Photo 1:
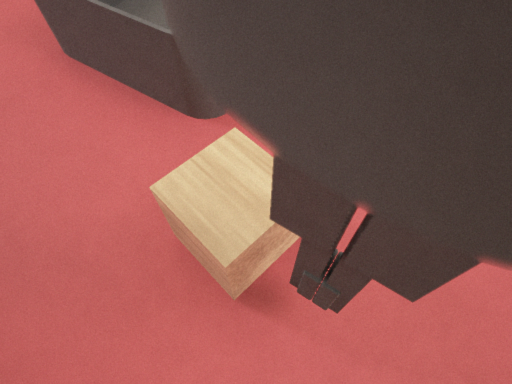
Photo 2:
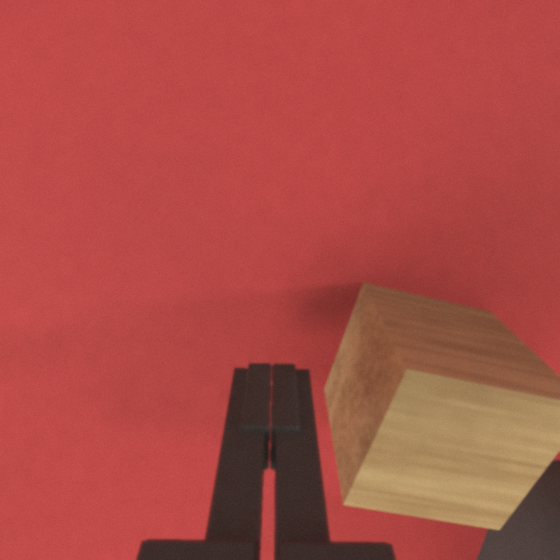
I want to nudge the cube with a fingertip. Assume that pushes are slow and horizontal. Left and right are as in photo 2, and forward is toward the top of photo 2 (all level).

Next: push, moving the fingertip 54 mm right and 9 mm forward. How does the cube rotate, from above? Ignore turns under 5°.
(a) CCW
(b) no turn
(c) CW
c

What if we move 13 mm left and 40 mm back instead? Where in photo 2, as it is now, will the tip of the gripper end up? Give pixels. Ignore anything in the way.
(237, 468)

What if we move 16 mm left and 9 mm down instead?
(226, 364)

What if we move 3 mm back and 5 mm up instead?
(271, 400)

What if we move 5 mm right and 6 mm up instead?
(287, 395)

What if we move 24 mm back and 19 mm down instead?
(272, 399)

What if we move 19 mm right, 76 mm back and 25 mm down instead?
(313, 476)
